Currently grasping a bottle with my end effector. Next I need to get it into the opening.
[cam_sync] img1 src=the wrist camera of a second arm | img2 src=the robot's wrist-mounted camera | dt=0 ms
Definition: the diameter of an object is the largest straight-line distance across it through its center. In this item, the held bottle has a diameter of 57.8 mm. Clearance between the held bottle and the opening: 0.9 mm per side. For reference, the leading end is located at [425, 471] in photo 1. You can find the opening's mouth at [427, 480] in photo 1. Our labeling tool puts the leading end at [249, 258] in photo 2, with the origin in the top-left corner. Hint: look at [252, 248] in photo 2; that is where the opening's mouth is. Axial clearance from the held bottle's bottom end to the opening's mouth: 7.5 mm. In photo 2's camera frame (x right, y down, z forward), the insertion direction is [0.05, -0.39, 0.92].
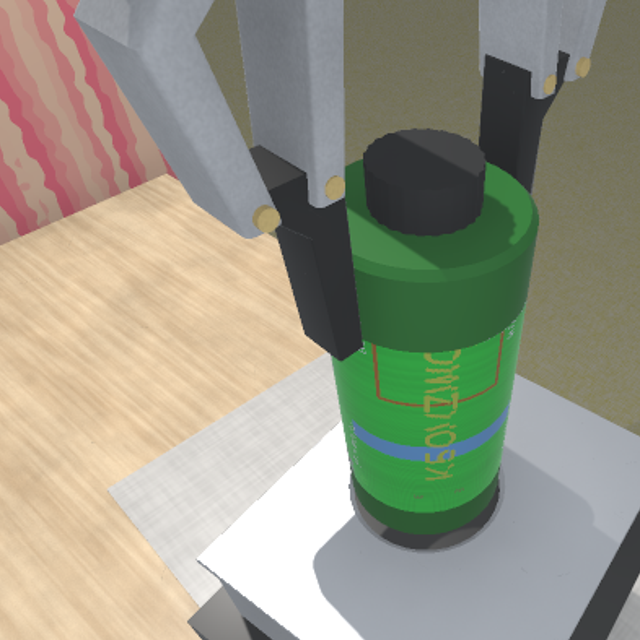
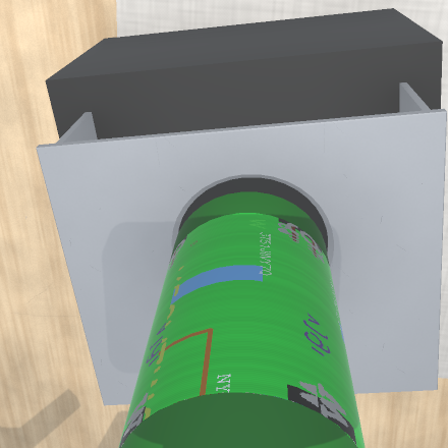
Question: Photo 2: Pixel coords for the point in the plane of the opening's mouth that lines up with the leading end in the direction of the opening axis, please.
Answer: [250, 247]

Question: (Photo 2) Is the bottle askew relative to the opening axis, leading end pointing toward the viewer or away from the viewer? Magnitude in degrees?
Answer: 0°

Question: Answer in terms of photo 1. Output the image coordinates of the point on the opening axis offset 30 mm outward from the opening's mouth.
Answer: [427, 437]

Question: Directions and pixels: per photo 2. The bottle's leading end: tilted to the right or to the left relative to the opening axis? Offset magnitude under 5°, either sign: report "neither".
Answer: neither

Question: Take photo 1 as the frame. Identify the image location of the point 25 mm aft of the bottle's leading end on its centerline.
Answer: [425, 433]

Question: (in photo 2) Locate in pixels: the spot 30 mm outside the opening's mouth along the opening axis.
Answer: [250, 294]

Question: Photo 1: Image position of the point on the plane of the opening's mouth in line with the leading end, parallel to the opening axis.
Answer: [426, 481]

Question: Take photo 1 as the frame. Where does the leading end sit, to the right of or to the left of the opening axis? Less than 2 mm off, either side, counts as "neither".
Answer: neither
